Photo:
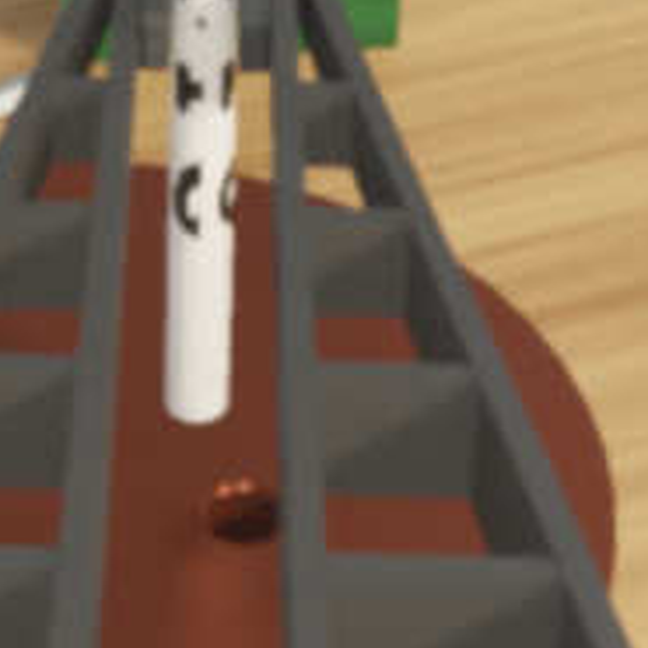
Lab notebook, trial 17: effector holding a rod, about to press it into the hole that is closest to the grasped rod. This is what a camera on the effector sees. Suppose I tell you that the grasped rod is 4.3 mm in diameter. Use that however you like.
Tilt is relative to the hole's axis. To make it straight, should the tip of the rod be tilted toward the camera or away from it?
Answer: The tip should be tilted 5° away from the camera.

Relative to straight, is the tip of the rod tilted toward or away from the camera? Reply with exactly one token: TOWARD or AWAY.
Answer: TOWARD

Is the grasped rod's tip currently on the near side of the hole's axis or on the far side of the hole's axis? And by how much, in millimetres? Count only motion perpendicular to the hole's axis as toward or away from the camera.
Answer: 4.5 mm to the far side

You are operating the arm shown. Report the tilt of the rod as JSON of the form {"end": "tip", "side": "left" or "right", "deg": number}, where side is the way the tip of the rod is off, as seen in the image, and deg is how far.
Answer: {"end": "tip", "side": "left", "deg": 2}

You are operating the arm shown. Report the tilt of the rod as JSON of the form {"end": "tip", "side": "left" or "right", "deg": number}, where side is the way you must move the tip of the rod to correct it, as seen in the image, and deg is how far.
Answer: {"end": "tip", "side": "right", "deg": 2}

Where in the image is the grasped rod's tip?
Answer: (195, 407)

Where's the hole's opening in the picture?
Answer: (244, 513)

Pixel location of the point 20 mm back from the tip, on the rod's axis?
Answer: (201, 167)

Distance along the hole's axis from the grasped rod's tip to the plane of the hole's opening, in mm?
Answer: 6.1 mm

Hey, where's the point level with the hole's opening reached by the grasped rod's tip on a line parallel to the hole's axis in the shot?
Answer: (196, 470)
